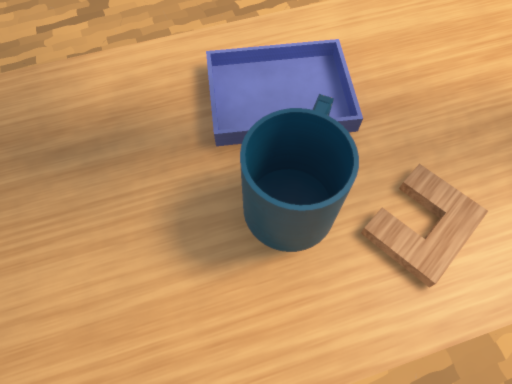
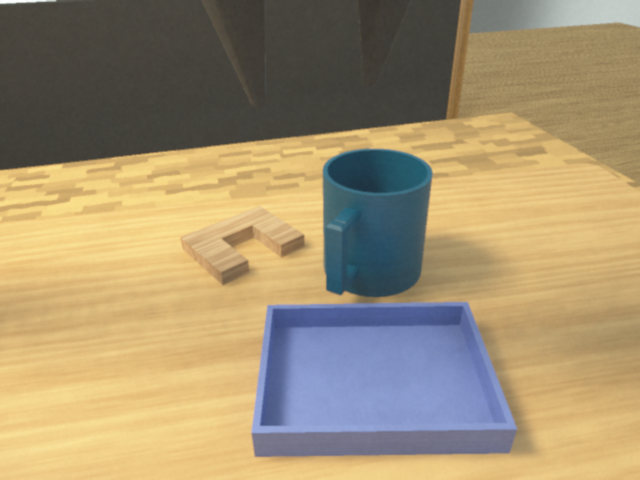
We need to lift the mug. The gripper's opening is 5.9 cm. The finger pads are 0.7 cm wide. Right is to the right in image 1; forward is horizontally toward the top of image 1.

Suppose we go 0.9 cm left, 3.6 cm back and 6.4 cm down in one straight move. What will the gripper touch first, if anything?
Nothing
